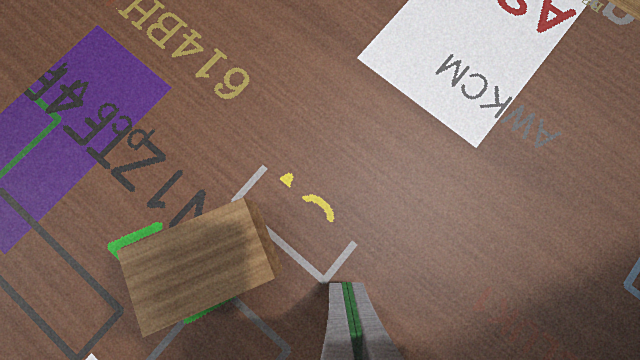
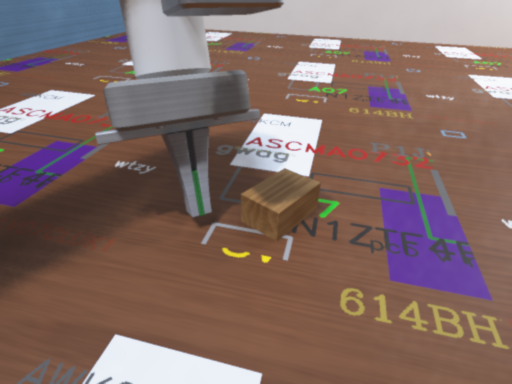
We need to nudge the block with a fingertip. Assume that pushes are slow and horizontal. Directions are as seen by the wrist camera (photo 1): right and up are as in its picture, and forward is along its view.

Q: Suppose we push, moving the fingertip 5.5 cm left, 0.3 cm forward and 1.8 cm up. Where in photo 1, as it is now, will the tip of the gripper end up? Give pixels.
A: (209, 251)

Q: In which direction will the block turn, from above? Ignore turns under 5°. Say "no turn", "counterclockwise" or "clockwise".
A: counterclockwise
